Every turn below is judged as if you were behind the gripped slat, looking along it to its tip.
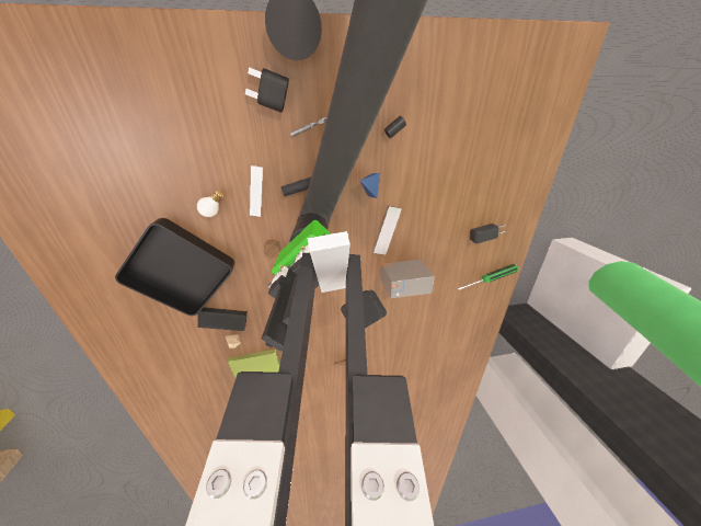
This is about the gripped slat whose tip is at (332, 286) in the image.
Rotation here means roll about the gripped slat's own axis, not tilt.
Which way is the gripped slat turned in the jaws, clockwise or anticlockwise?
Anticlockwise

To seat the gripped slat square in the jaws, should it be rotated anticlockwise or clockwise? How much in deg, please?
Clockwise, 13.3 degrees
